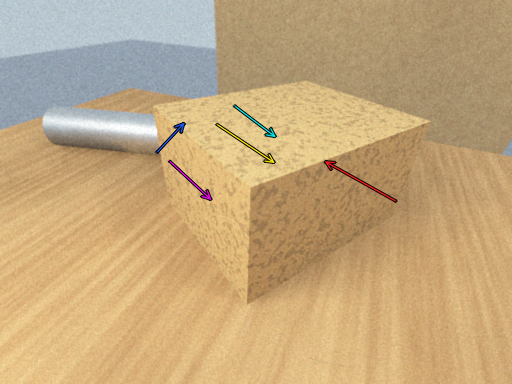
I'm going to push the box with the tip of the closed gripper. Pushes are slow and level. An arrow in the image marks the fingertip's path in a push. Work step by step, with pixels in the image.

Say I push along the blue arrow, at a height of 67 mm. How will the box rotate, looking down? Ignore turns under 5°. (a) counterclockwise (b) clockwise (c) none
Center of mass: [283, 166]
Path: [157, 152] to [183, 123]
Looking along the push, its line passes 67 mm left of the center of mass.
Pushing on the left turns it clockwise.
Answer: b
